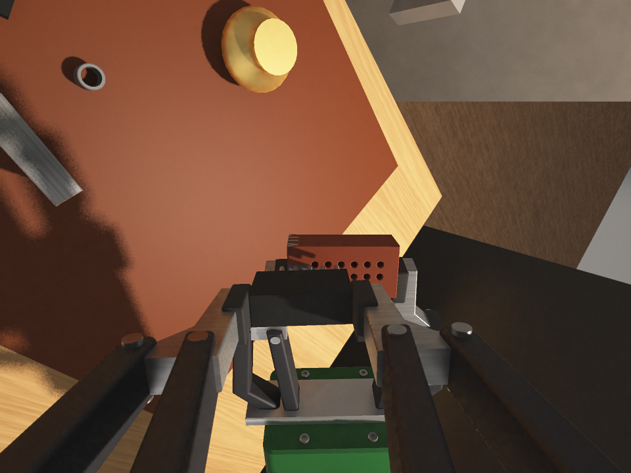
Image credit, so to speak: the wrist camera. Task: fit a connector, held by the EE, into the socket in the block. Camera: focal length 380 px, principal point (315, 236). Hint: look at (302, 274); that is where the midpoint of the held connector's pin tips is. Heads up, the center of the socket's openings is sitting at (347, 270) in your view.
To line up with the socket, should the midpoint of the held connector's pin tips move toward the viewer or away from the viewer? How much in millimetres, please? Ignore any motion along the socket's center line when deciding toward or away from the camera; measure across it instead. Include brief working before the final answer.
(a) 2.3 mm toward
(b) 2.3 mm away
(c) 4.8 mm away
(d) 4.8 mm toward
Leading end at (302, 274), socket at (347, 270)
Gap along the axis ≈ 4.1 mm
Pushed straight in, it lands at (302, 270)
Its miss has a component of 5.5 px toward the viewer
Scale that way ≈ 2.4 px/mm
Offset = 5.5 / 2.4 = 2.3 mm
Final answer: b
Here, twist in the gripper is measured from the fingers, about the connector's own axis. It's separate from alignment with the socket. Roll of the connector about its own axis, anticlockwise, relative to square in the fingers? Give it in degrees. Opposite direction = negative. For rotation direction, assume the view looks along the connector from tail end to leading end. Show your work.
Across its leading end, its midline runs from (269, 275) to (336, 273)
Square in the fingers, that would run from (269, 275) to (336, 273)
So it's rolled about 0°
Final answer: 0
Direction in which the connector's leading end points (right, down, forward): [-0.02, -0.28, 0.96]
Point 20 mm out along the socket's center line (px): (353, 292)
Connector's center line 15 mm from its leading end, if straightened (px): (302, 291)
